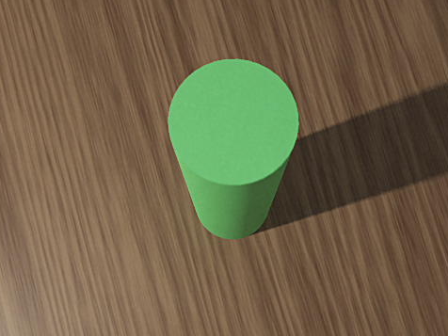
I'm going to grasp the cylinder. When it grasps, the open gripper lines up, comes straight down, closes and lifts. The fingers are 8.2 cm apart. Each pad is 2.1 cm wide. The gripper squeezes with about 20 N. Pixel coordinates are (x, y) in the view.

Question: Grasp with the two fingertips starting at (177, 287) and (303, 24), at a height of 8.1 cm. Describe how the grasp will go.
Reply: It's held firmly, and lifts cleanly.
